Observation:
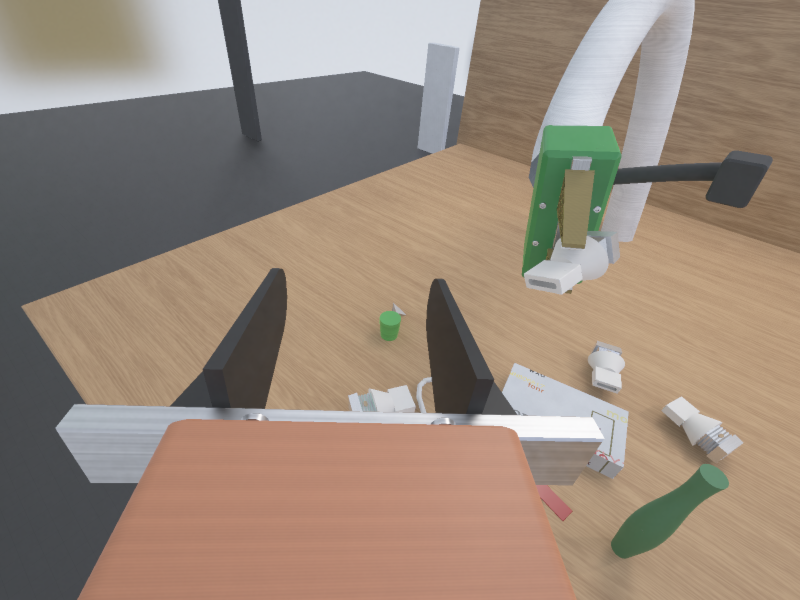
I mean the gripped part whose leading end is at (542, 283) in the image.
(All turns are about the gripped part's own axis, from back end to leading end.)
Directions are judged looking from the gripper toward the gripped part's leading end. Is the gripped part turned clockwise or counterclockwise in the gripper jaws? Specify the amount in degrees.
22° clockwise
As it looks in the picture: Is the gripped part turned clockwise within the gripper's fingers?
No
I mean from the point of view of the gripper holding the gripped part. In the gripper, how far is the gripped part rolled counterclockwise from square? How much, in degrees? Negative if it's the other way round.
-22
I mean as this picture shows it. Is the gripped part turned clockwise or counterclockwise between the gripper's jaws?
Counterclockwise
